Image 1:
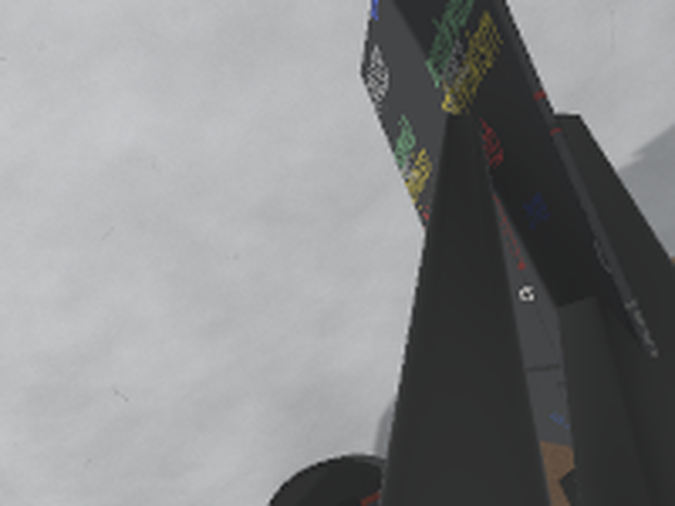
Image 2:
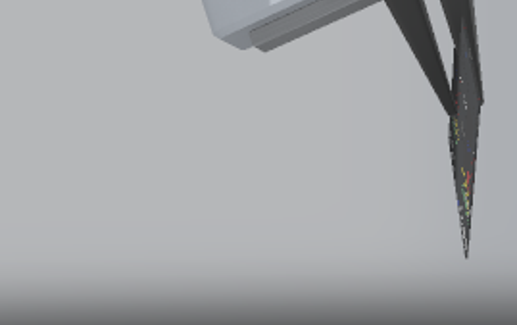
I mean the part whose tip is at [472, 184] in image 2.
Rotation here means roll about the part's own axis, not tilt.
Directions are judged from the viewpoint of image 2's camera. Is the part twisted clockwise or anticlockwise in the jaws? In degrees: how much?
clockwise, 21.8°
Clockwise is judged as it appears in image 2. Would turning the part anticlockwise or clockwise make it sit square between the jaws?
anticlockwise
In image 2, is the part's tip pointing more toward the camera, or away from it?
toward
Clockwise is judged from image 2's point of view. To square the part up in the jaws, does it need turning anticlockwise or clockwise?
anticlockwise
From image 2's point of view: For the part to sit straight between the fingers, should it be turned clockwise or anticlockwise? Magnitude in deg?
anticlockwise, 21.8°
